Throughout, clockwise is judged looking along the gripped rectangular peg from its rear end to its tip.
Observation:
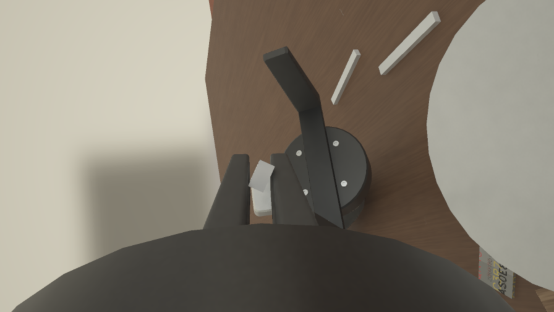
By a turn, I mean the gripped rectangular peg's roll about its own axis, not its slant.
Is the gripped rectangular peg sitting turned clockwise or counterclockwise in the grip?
Clockwise
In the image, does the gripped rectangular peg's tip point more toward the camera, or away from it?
Away
